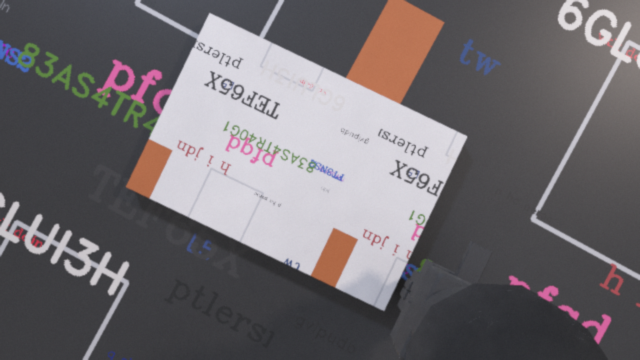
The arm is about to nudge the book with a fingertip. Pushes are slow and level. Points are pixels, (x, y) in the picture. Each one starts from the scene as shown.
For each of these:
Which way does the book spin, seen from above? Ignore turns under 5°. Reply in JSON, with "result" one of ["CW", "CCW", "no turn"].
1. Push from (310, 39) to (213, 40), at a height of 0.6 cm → {"result": "CCW"}
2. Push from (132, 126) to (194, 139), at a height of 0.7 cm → {"result": "no turn"}
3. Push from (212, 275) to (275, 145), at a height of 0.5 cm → {"result": "CW"}
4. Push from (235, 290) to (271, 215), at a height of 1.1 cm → {"result": "no turn"}
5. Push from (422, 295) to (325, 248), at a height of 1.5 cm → {"result": "CW"}
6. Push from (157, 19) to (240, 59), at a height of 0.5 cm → {"result": "CW"}
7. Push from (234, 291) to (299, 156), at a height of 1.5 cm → {"result": "no turn"}
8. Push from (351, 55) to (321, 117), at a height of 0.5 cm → {"result": "no turn"}
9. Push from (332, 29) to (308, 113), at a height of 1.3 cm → {"result": "no turn"}
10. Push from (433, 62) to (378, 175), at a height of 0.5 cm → {"result": "CW"}
